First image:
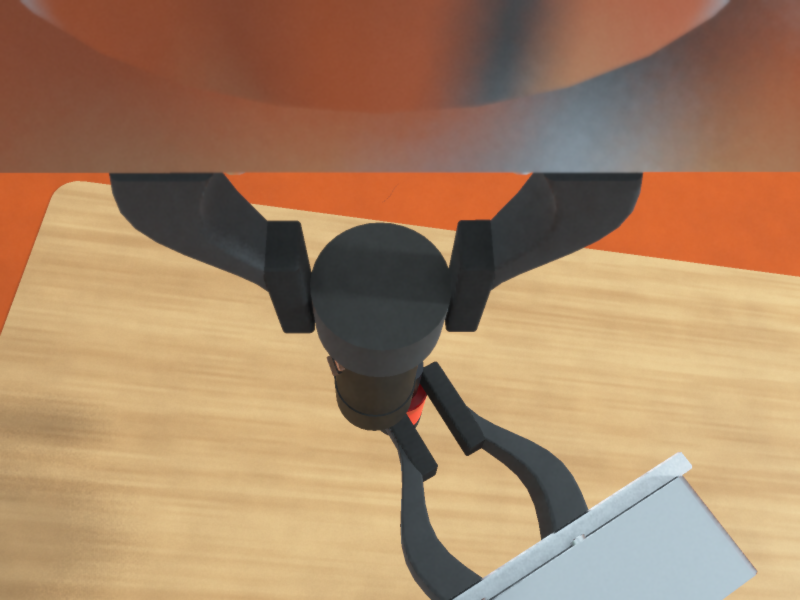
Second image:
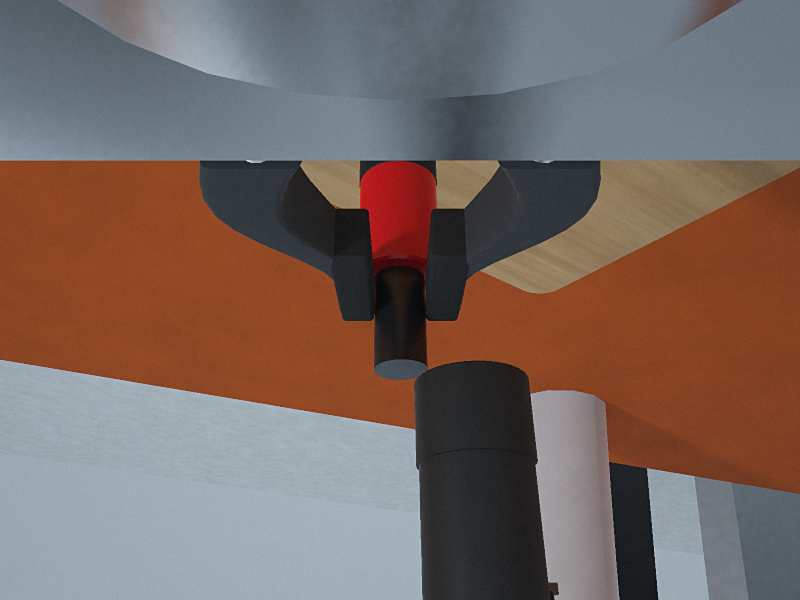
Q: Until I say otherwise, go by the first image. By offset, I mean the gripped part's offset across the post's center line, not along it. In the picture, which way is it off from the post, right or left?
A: left
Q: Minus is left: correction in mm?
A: 8.6 mm
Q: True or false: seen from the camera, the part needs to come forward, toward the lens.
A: False
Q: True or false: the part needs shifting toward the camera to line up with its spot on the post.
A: False
